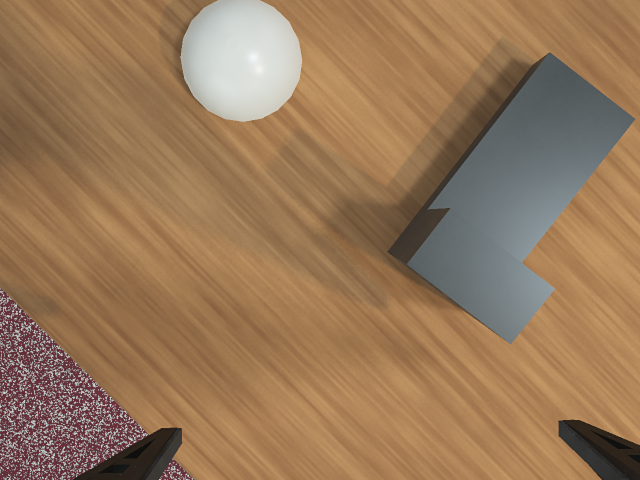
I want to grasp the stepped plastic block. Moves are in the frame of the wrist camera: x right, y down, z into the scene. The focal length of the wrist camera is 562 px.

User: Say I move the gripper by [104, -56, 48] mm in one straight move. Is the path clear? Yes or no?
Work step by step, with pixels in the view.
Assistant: Path of the gripper's tip: [369, 431] to [635, 239]
Height above the table: 61 mm to 9 mm
After 93 mm, a finger hits the stepped plastic block at [434, 284].
Answer: No

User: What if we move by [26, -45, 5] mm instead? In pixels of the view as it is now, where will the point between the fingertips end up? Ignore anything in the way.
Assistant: [455, 273]

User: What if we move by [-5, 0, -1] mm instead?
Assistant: [350, 433]

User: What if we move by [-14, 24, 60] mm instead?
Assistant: [320, 440]
